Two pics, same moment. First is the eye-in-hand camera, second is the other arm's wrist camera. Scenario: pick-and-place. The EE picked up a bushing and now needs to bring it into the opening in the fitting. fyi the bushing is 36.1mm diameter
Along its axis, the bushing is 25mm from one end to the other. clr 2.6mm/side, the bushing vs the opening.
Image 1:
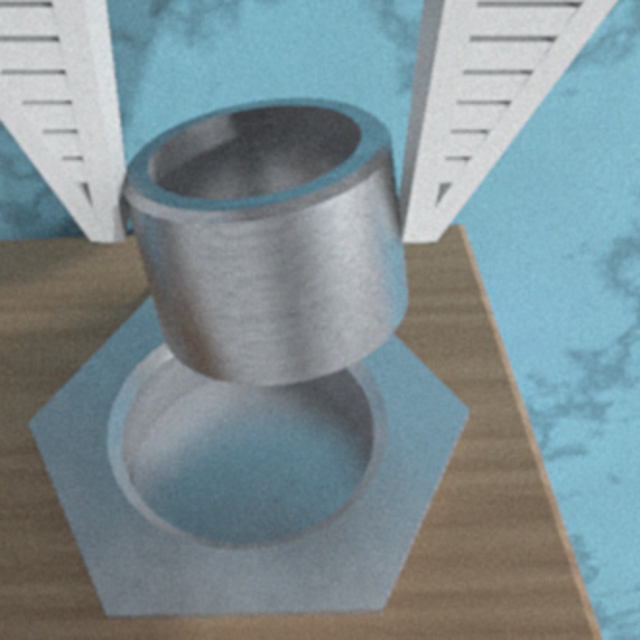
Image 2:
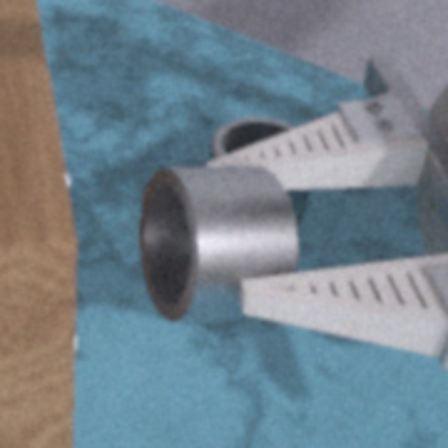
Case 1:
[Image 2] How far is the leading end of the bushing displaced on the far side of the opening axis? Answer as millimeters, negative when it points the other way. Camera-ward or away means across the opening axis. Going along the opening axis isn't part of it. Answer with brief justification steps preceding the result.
Image 2: leading end at [166, 244], opening at [58, 229]
Image 1: leading end at [283, 300], opening at [247, 416]
Let g be the gap along the axis, d the offset away from image 2's camera, and s the offset downward in image 2
s ≈ 5.4 mm
In image 2 it looks 24.9 mm out along the axis: 1.0 g - 0.07 d = 24.9
In image 1 it looks 6.7 mm across the axis (right is positive): -0.65 d + 0.76 s = 6.7
Solving: g = 24.6 mm, d = -4.0 mm
Final answer: -4.0

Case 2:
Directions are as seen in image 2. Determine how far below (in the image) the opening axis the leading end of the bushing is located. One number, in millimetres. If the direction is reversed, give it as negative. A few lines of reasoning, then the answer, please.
Leading end at [166, 244], opening at [58, 229]
Gap along the axis ≈ 24.7 mm
Pushed straight in, it lands at [61, 252]
Its miss has a component of 23.1 px toward the bottom of the picture
Scale that way ≈ 4.29 px/mm
Offset = 23.1 / 4.29 = 5.4 mm
Final answer: +5.4

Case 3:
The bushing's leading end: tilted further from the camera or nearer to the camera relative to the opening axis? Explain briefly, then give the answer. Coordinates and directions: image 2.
Leading end at [166, 244]
20 mm back along its center line: [243, 240]
If it were straight, that would be at [249, 238]
The difference has a component of 4.6 px further from the camera
At about 1.22 px/mm, that's 4.6 / 1.22 = 3.8 mm
Its back end leans asin(3.8 / 20) = 11° that way, so its leading end points nearer to the camera
Final answer: Nearer

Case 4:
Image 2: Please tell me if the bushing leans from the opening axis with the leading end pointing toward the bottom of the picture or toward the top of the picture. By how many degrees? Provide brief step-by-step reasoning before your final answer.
Leading end at [166, 244]
20 mm back along its center line: [243, 240]
If it were straight, that would be at [249, 238]
The difference has a component of 2.0 px toward the bottom of the picture
At about 4.19 px/mm, that's 2.0 / 4.19 = 0.5 mm
Its back end leans asin(0.5 / 20) = 1° that way, so its leading end points toward the top of the picture
Final answer: Up, 1°
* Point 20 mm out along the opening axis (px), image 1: [239, 330]
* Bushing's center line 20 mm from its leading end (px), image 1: [260, 179]
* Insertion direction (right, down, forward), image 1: [0.05, 0.82, 0.57]
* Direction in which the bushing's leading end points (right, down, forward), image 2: [-0.95, 0.03, -0.30]
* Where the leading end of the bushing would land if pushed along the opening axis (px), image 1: [287, 410]

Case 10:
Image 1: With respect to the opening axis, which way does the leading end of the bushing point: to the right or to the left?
Right

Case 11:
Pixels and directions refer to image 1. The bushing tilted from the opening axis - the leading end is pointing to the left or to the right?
Right

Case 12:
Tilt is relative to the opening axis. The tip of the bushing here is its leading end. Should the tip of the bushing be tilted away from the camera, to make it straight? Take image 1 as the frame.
Yes

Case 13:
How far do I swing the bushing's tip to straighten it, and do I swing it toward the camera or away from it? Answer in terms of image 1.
9°, away from the camera
